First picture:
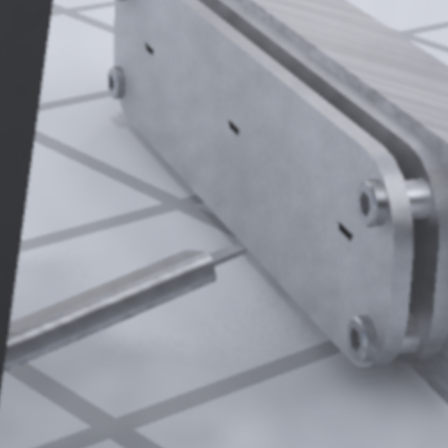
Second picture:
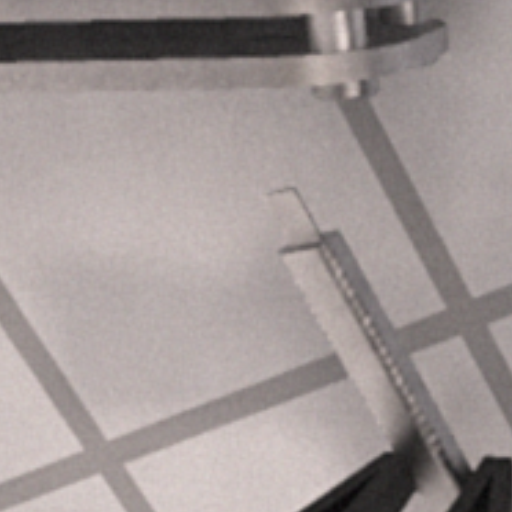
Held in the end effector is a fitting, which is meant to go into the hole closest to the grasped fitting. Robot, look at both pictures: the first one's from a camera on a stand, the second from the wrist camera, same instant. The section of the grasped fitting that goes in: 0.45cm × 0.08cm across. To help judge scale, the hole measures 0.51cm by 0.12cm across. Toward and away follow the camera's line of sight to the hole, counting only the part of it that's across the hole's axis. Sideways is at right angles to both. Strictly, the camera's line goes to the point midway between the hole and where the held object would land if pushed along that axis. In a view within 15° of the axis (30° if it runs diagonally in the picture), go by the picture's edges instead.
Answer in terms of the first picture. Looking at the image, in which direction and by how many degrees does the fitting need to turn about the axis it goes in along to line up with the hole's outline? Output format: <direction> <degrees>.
clockwise 16.2
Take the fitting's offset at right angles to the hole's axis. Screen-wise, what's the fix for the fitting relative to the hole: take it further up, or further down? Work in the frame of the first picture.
Take it further up on the screen.
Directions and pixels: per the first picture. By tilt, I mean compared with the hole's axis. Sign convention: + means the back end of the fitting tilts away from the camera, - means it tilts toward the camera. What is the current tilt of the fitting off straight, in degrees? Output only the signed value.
-11.6
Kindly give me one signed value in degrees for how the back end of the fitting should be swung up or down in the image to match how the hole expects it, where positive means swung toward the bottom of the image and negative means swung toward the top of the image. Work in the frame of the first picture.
-14.5°
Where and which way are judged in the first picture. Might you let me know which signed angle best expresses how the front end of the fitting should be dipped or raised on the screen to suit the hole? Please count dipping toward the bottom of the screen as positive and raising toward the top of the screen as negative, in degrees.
+14.5°
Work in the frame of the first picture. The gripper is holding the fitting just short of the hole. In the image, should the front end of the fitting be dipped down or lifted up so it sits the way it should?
down
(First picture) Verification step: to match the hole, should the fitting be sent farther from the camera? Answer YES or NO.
NO
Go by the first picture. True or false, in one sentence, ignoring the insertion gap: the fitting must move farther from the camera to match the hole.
False, it must not move farther from the camera.
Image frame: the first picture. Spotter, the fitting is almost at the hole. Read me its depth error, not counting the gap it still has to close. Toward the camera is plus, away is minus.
-4 mm
